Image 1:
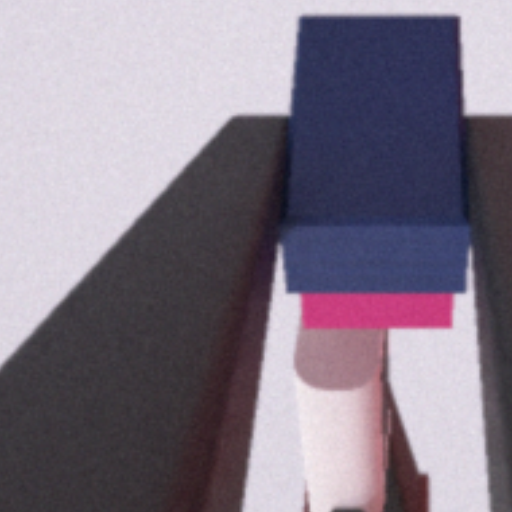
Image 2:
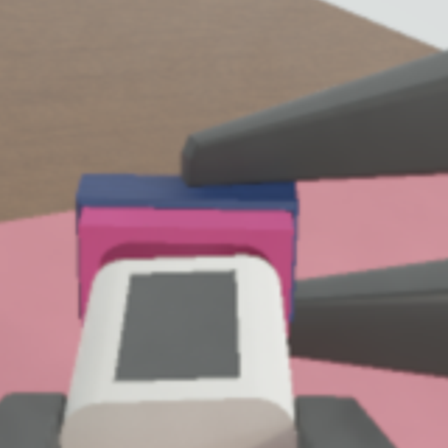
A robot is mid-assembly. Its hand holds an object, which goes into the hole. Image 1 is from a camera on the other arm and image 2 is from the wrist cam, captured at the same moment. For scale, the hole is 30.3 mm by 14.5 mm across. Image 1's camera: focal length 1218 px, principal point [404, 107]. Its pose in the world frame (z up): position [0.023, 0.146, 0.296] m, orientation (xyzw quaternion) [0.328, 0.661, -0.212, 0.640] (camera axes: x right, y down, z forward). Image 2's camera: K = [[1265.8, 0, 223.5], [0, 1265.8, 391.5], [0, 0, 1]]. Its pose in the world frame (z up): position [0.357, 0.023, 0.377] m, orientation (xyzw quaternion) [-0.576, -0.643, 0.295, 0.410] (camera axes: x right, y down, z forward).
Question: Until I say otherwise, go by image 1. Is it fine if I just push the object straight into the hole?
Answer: No. Turn the object 3 degrees clockwise, as seen from its back end. Shift the object 0.006 m right. Then guide it straight in.
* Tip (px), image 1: [342, 310]
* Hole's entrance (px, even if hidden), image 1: [379, 224]
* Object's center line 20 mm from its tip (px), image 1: [346, 381]
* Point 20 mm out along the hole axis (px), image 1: [381, 306]
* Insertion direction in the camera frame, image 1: [0.00, -0.71, -0.70]
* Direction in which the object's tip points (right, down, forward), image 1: [0.00, -0.71, -0.70]
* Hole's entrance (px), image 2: [185, 283]
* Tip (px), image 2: [186, 297]
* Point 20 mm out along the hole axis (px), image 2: [183, 332]
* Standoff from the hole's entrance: 0.020 m
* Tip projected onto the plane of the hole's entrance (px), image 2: [188, 249]
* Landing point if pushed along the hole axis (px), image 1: [337, 227]
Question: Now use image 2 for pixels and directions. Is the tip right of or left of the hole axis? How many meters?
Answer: 0.000 m
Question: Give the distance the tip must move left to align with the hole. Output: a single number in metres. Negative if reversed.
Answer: 0.000
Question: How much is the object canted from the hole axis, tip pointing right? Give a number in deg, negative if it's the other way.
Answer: 0
